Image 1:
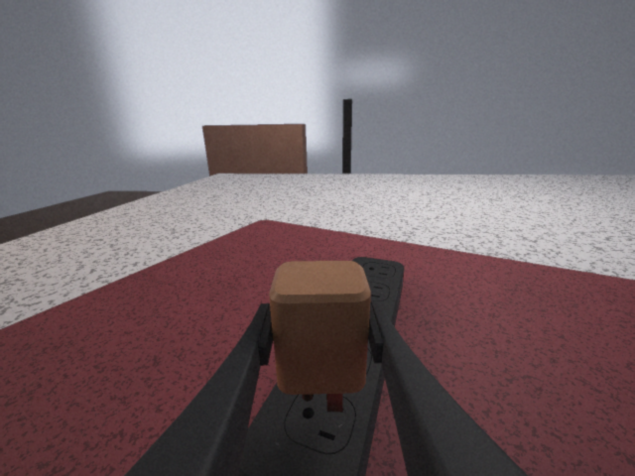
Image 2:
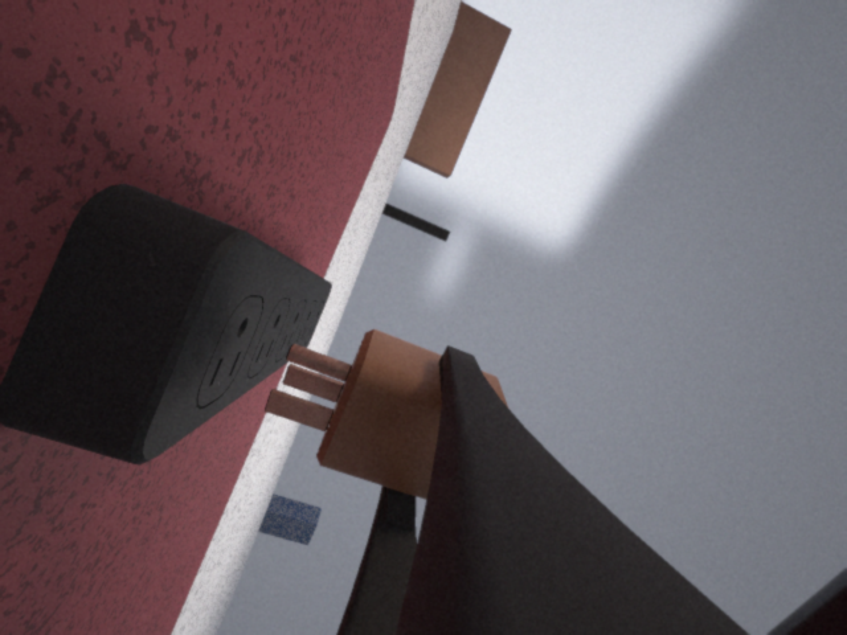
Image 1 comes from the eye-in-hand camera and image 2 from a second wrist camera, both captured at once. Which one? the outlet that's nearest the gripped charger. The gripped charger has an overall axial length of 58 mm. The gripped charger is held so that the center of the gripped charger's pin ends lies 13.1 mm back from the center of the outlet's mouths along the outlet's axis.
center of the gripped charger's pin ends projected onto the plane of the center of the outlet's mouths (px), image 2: x=232, y=352
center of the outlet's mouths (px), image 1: x=320, y=417
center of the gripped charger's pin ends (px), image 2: x=282, y=370
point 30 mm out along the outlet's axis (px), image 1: x=319, y=365

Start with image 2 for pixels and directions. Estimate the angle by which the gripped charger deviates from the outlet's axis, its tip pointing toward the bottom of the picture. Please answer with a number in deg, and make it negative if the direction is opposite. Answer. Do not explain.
0
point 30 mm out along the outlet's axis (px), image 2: x=345, y=388
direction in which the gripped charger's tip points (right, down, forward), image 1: [0.01, 0.93, 0.36]

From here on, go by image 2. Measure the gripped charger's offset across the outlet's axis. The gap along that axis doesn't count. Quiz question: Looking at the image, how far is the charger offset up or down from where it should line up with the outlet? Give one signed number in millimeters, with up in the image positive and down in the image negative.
-0.9 mm

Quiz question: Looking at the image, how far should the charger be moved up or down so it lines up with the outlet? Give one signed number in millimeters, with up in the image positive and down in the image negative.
+0.9 mm

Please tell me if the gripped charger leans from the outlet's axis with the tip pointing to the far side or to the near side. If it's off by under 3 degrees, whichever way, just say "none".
none
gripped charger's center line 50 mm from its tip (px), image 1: x=320, y=295
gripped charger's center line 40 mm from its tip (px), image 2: x=423, y=420

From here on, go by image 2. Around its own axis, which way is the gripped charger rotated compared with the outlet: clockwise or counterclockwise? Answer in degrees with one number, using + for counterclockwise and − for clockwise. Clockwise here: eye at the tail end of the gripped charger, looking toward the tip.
+21
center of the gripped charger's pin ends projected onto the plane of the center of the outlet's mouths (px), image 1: x=322, y=418
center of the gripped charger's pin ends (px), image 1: x=321, y=396
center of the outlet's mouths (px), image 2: x=233, y=349

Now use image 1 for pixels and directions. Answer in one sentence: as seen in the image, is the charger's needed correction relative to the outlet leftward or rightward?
Its needed correction is leftward.

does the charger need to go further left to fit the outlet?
yes
